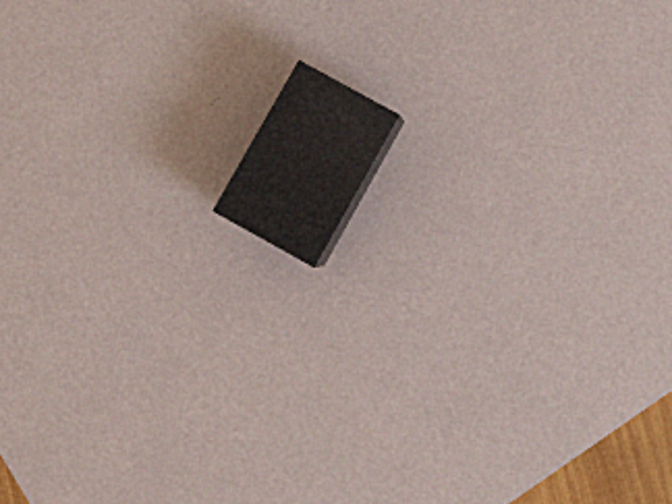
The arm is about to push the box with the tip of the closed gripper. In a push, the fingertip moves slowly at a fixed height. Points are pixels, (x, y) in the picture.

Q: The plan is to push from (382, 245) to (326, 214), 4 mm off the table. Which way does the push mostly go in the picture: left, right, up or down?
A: left

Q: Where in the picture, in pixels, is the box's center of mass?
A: (311, 164)

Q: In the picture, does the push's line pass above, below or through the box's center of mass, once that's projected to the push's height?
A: Below it

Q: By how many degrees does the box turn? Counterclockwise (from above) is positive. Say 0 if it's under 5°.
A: -24
